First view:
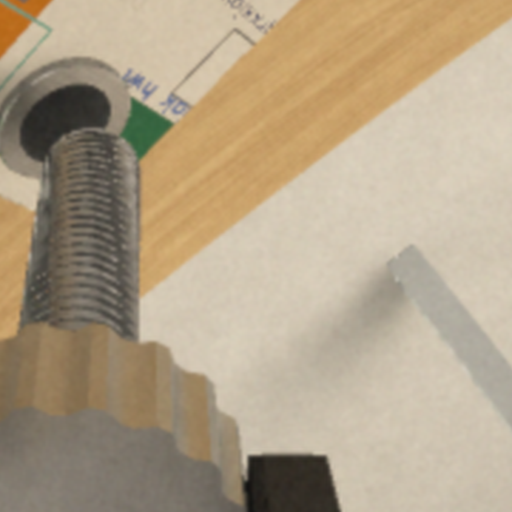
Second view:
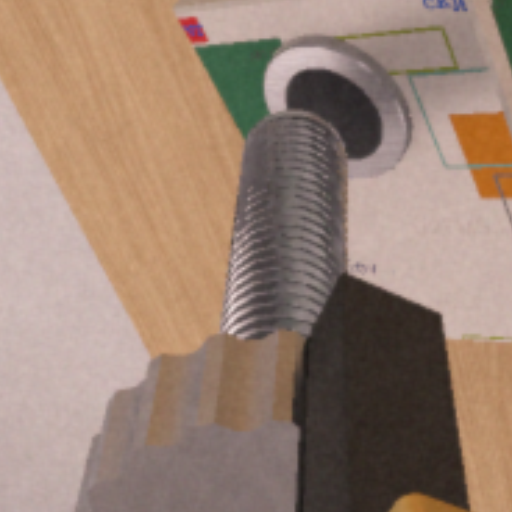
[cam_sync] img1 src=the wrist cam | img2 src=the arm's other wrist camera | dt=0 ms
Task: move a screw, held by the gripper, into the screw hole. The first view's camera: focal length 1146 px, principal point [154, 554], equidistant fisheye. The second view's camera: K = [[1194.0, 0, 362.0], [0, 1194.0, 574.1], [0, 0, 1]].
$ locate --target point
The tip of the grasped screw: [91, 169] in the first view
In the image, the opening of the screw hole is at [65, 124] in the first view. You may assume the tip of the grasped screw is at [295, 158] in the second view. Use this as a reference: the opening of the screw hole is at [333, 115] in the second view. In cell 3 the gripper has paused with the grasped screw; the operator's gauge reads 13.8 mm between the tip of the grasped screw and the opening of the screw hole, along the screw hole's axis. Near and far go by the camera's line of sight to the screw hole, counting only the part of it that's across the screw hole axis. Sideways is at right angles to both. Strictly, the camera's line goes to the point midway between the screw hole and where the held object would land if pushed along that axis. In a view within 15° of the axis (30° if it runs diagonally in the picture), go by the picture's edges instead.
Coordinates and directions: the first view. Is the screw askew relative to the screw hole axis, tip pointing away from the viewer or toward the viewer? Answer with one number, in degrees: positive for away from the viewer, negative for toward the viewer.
28

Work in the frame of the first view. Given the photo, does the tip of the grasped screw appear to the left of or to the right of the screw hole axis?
left

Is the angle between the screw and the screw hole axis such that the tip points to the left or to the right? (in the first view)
right

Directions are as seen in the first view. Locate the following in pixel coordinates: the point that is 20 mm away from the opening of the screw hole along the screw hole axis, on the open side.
[106, 182]

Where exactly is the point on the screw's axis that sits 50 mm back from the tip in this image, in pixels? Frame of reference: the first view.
[81, 300]

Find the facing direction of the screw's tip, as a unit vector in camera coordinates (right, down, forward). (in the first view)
[-0.01, -0.71, 0.70]

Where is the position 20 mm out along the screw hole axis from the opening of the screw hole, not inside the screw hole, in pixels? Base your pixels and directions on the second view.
[286, 186]

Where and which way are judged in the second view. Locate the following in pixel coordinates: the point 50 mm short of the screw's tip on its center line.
[285, 307]

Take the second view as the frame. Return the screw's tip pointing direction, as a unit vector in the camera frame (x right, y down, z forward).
[-0.01, -0.71, 0.70]

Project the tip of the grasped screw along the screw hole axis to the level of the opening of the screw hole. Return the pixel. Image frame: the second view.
[327, 110]

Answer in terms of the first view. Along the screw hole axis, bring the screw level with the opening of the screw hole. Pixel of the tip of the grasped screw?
[64, 129]

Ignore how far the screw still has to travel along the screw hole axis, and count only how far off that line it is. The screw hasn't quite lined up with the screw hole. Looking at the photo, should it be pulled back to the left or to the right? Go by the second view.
It should be pulled back to the right.

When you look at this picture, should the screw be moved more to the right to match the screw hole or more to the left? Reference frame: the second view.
right

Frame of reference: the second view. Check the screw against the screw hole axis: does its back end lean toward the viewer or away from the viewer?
toward

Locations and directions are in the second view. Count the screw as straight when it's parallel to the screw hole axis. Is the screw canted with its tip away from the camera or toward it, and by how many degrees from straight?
Tip away from the camera, 29°
